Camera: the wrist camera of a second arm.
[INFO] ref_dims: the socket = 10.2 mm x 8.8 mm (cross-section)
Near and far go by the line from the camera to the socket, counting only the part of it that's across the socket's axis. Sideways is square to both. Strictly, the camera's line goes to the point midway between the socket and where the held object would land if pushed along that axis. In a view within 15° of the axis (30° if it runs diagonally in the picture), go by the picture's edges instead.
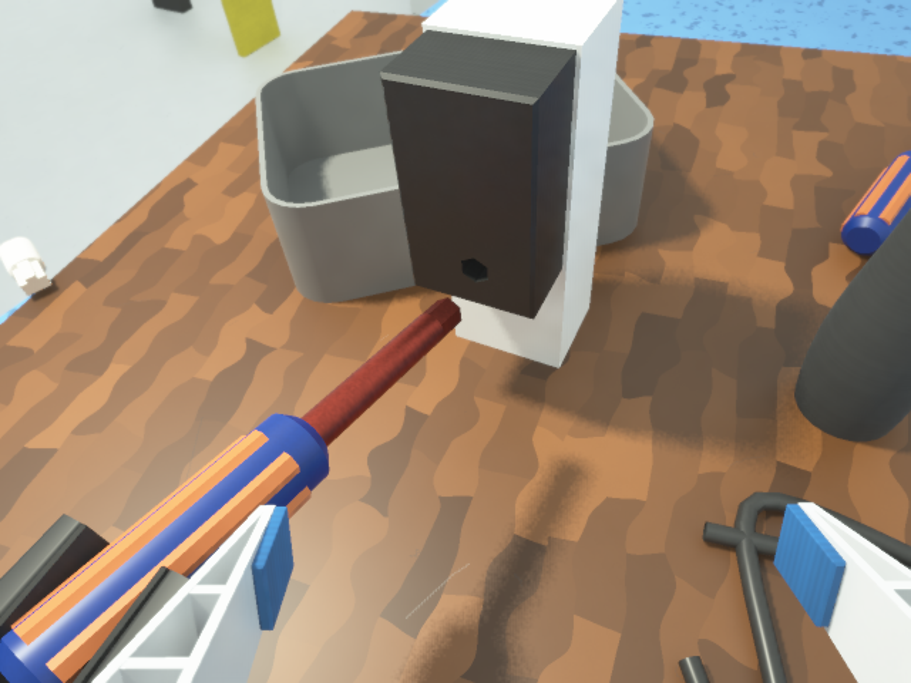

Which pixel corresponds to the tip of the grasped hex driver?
(450, 309)

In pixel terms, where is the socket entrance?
(474, 270)

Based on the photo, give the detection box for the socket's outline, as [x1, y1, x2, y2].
[461, 258, 487, 282]

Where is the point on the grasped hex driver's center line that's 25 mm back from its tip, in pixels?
(397, 357)

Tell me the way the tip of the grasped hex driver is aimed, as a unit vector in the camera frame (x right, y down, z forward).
[0.57, -0.55, 0.61]

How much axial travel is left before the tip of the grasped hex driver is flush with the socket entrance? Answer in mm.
18 mm

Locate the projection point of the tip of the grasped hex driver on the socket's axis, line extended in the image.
(448, 308)

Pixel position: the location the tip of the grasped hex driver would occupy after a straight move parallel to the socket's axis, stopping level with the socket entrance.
(476, 271)

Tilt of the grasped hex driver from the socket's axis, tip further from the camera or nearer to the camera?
further

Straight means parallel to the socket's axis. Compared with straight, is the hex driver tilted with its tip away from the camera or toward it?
It's tilted with its tip away from the camera.

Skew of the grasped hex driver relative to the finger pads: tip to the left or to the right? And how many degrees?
right, 6.9 deg

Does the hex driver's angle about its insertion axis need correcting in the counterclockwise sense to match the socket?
No.

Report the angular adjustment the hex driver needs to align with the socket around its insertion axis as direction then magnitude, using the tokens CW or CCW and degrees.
CW 6.6

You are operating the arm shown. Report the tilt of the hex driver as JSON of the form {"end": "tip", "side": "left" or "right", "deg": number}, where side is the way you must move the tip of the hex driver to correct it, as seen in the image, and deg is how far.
{"end": "tip", "side": "left", "deg": 10.9}
